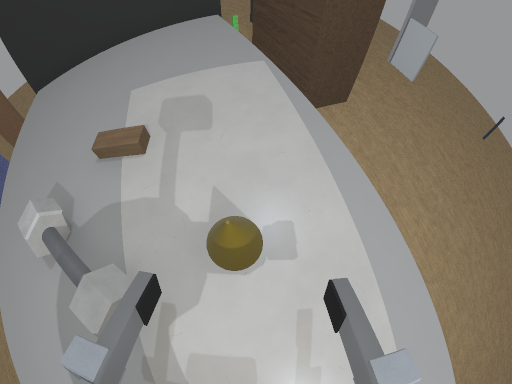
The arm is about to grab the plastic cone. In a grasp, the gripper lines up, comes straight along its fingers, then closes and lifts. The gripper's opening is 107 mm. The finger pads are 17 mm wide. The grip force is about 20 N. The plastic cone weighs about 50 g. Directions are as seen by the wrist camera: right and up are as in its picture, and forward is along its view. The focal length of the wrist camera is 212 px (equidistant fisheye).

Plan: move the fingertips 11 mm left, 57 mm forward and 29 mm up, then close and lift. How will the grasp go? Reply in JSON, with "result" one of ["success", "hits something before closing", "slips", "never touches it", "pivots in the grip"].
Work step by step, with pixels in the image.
Open fingertips: [172, 226] and [295, 230]
Their height above the table: 29 mm
Way in: clear.
The fingers overlap it by 26 mm from their tips.
Width at the pads: 36 mm
Once gripped, the pads press on it about 25° from head-on.
Weight: about 50 g
Center of mass: [233, 238]
The pads can hold that.
Answer: {"result": "success"}
